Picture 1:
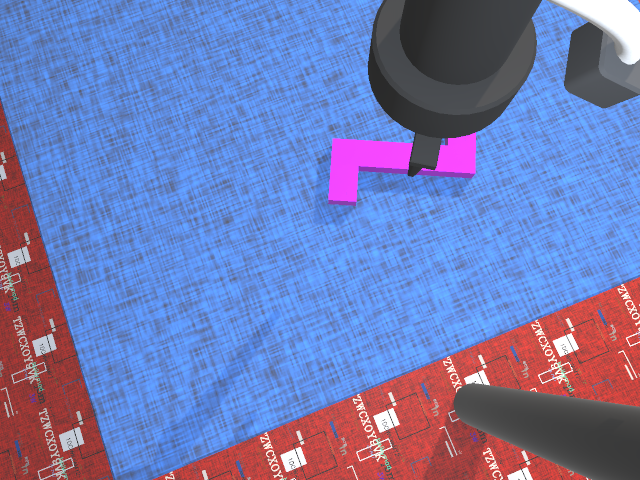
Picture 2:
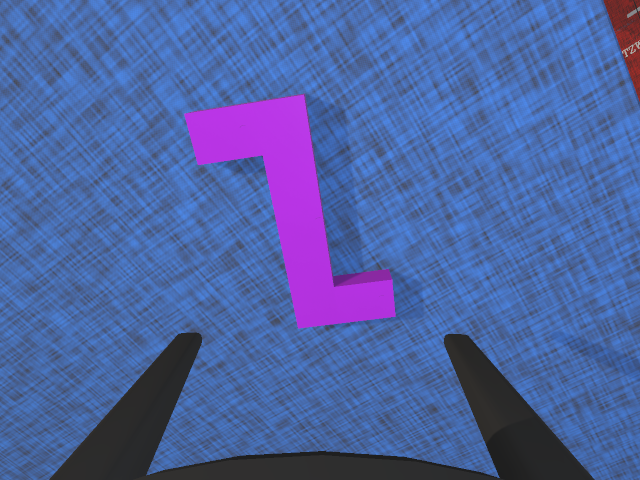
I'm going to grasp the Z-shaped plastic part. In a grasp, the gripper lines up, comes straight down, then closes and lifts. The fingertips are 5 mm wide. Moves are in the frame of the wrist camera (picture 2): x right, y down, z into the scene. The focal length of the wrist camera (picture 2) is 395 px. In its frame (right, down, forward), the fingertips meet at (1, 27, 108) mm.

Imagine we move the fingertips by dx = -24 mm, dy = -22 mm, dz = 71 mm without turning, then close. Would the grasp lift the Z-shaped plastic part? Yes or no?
No

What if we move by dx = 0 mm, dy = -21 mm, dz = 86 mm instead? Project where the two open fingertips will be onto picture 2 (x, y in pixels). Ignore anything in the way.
(254, 251) and (388, 251)

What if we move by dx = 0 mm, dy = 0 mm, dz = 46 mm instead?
(238, 309) and (408, 309)
